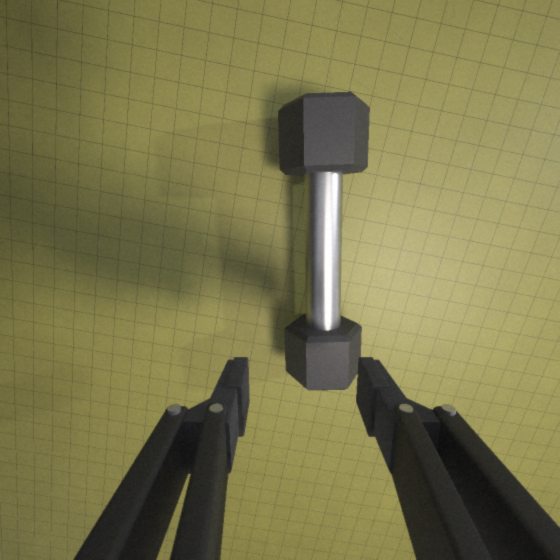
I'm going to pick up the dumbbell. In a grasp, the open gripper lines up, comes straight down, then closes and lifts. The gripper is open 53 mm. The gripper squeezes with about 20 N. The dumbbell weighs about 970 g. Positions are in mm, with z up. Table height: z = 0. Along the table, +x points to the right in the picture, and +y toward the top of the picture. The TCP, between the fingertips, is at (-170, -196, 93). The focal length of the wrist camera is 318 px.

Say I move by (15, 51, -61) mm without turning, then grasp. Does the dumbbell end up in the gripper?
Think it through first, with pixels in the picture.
Open fingertips: (279, 256) and (363, 256)
Their height above the table: 32 mm
Way in: clear.
The fingers overlap it by 3 mm from their tips.
They meet a corner or a slope.
That's too steep for friction to hold.
Answer: No

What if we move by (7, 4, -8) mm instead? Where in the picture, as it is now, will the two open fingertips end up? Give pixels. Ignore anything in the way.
(263, 364) and (366, 364)

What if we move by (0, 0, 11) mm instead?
(246, 393) and (362, 393)

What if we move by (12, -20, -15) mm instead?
(275, 397) and (370, 397)
